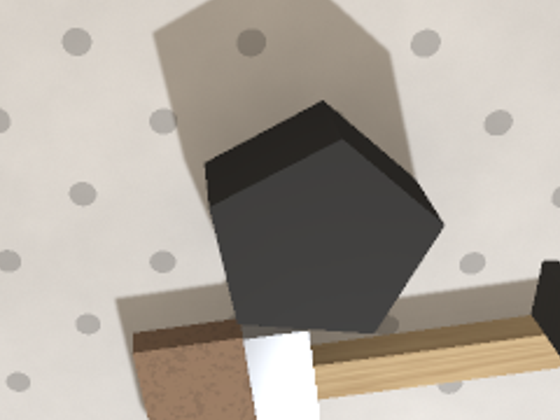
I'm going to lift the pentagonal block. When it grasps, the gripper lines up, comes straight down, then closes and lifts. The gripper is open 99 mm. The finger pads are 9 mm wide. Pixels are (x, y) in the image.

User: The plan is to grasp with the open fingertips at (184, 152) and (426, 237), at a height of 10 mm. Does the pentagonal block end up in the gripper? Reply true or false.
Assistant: true
